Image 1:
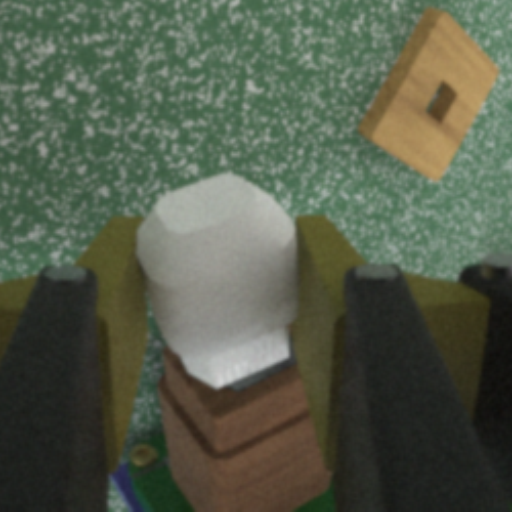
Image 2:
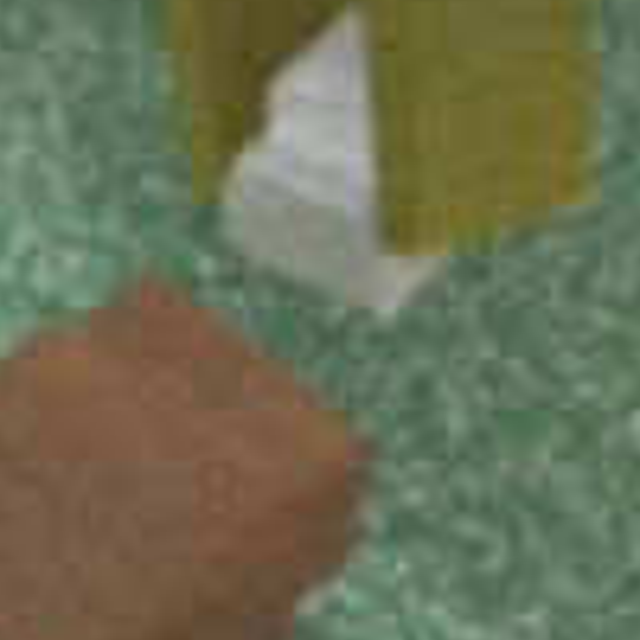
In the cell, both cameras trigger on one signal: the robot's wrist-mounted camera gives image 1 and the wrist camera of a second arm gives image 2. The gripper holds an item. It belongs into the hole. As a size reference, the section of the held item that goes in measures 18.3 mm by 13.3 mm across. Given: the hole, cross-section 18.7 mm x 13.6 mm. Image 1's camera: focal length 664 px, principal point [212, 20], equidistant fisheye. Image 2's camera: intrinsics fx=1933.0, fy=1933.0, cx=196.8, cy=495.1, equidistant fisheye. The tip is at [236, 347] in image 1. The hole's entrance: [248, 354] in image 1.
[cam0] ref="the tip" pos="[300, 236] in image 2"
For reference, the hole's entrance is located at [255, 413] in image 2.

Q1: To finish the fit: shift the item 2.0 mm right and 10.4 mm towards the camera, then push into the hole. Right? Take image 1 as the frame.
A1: No. That move goes the wrong way. Tilt the item's back end 6.2° right and 3.5° away from the camera, pivoting on its tip. Turn it 8.1° counterclockwise, as seen from its back end. Shift the item 2.0 mm right and 10.4 mm away from the camera. Then slide it straight in.
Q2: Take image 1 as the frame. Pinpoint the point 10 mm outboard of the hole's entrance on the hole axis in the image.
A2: [247, 318]
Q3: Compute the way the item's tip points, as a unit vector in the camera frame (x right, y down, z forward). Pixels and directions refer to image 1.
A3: [0.15, 0.92, 0.37]
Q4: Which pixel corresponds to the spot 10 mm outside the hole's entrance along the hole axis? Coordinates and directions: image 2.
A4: [329, 349]
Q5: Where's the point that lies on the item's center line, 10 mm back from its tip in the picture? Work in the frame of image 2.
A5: [362, 171]
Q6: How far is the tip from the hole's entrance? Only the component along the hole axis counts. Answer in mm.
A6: 13.2 mm
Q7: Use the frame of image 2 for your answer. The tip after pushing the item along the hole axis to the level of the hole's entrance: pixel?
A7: [199, 318]
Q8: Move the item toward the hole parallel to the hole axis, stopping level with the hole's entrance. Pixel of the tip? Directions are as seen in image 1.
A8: [238, 395]
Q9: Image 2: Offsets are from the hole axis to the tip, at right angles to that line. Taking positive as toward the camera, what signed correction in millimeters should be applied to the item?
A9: -4.1 mm
